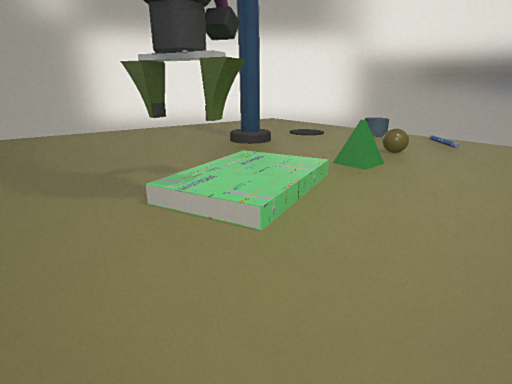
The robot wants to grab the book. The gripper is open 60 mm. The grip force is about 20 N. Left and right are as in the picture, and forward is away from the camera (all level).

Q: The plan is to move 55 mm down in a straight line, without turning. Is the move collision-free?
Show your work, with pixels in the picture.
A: Path of the gripper's tip: [184, 118] to [188, 173]
Height above the table: 83 mm to 28 mm
Nothing is in the way.
Answer: Yes.
